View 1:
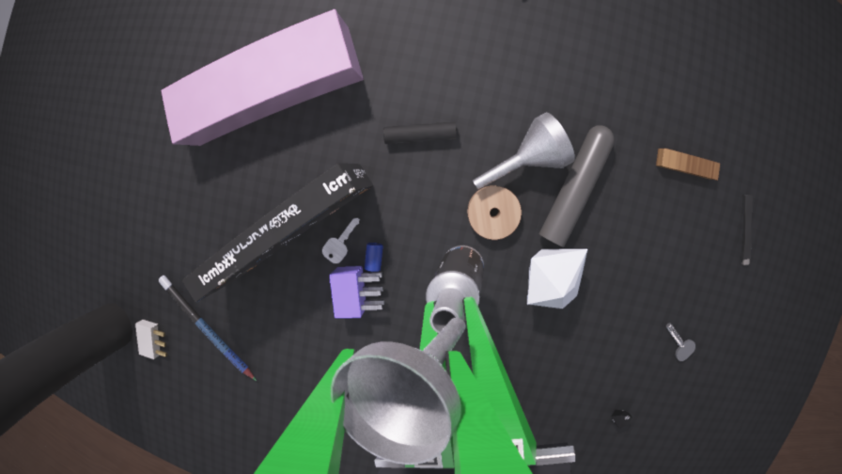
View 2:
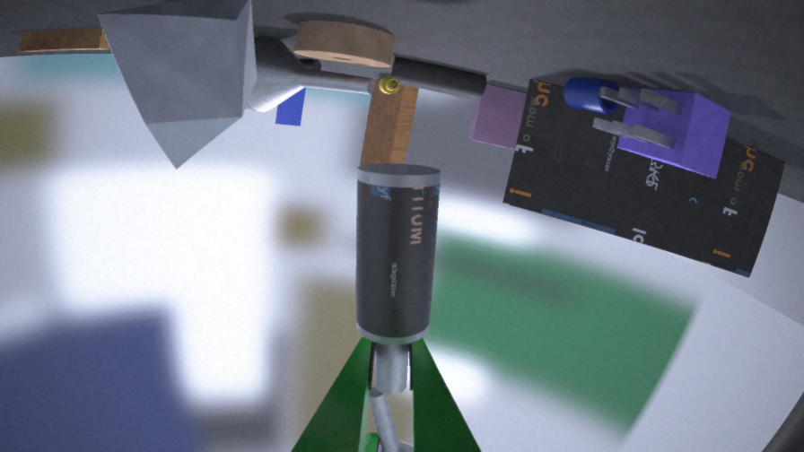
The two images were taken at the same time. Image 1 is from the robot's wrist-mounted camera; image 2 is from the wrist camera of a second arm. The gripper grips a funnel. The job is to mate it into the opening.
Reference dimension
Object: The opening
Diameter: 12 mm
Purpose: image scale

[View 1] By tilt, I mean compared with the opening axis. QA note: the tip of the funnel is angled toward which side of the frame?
Right
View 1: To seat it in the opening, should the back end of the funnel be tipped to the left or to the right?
right
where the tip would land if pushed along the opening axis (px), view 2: (376, 386)
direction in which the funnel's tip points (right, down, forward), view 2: [-0.15, -0.94, -0.31]
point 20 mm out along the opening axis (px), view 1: (438, 339)
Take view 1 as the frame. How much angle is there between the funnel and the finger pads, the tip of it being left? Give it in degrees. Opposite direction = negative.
-22
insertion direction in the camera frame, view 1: [0.18, -0.21, 0.96]
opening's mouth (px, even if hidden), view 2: (390, 385)
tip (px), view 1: (457, 325)
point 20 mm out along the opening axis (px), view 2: (389, 416)
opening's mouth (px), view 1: (444, 321)
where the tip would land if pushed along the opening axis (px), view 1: (458, 322)
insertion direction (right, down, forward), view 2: [0.05, -0.96, -0.28]
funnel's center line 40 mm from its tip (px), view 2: (390, 445)
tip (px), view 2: (375, 391)
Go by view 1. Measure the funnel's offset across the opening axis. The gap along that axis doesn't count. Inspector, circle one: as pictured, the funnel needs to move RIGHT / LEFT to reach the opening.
Left
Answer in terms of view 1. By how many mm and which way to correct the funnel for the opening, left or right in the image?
6 mm left
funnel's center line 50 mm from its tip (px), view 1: (417, 376)
